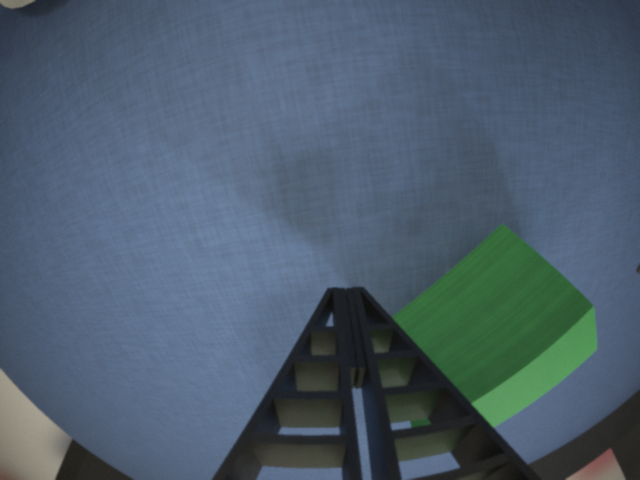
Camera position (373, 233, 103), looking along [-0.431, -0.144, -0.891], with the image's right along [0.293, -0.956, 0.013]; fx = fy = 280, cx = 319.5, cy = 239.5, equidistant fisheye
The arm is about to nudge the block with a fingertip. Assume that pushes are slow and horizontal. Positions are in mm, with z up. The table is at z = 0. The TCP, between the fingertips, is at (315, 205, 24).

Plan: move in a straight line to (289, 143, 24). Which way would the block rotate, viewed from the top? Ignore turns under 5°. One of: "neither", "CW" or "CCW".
CCW
